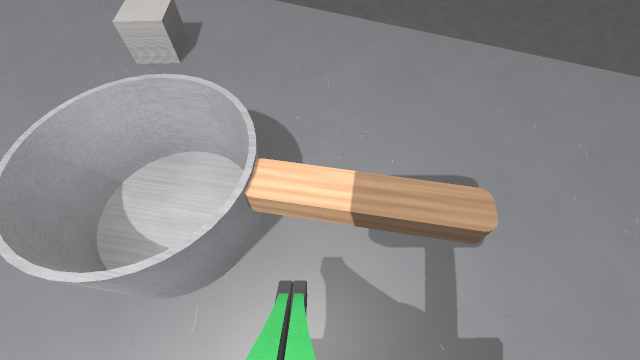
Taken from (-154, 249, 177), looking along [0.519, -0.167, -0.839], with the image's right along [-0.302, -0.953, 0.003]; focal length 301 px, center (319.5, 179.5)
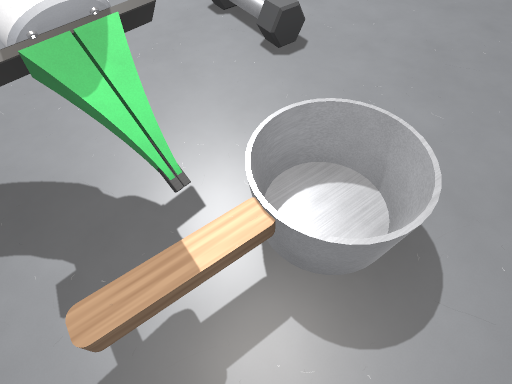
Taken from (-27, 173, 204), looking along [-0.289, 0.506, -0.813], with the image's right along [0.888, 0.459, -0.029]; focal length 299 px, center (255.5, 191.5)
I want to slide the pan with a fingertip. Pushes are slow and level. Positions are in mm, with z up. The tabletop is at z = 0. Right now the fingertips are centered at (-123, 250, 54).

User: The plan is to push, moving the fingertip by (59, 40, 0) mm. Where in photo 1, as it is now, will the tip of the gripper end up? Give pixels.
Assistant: (180, 192)

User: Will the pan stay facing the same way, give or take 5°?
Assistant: Yes.

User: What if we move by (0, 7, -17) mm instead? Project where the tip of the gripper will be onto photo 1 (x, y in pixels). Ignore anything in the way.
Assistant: (281, 304)

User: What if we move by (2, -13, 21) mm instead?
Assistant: (322, 257)

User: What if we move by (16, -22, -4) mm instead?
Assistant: (332, 239)

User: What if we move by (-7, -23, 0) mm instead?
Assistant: (353, 287)

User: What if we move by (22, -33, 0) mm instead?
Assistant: (351, 217)

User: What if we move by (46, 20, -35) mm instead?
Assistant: (242, 233)

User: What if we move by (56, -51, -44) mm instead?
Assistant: (352, 194)
